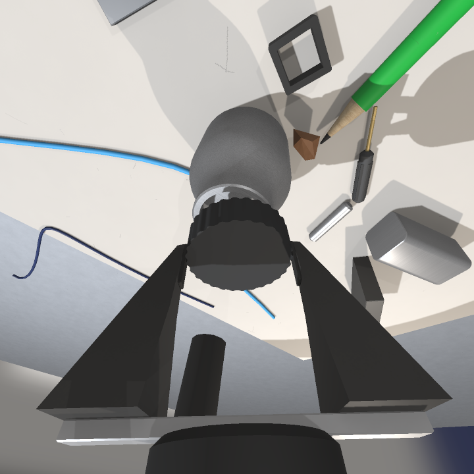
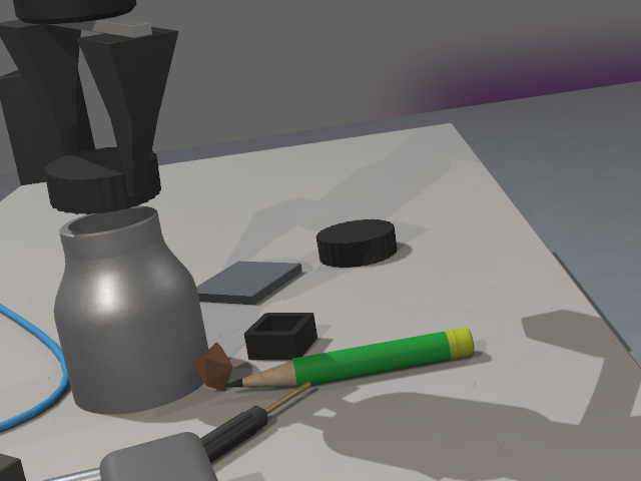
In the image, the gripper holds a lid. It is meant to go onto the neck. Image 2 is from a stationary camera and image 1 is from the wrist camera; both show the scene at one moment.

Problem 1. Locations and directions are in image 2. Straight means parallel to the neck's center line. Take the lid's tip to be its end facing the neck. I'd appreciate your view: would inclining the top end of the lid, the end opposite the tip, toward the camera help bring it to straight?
No
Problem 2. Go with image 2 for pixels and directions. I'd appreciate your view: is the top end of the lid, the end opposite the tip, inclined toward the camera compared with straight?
Yes
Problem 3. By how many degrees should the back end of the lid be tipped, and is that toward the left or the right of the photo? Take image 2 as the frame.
3°, toward the left.
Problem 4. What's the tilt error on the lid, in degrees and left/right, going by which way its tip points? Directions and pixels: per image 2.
3° left
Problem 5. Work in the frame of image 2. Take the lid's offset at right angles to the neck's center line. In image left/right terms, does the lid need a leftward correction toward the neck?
Yes
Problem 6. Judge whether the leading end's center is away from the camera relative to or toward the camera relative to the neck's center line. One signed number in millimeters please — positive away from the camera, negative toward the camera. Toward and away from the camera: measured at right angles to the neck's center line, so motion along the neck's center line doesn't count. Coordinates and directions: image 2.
-5.1
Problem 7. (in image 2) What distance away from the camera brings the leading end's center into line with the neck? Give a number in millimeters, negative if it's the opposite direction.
5.1
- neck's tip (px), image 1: x=232, y=220
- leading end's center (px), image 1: x=238, y=237
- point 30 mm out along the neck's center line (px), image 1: x=226, y=254
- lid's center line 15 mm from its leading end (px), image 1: x=239, y=255
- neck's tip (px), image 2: x=108, y=219
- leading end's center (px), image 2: x=106, y=195
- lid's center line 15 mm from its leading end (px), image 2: x=102, y=168
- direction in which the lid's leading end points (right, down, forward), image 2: [0.06, 0.93, 0.36]
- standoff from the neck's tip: 14.6 mm
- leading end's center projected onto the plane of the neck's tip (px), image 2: x=111, y=221
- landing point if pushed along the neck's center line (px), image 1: x=240, y=221
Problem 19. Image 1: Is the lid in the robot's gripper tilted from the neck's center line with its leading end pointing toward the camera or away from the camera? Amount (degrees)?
away, 1 degree
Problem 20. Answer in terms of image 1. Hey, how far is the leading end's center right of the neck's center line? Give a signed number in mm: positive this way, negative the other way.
5.3
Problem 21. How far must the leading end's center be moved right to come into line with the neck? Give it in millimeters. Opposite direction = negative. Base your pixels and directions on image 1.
-5.3
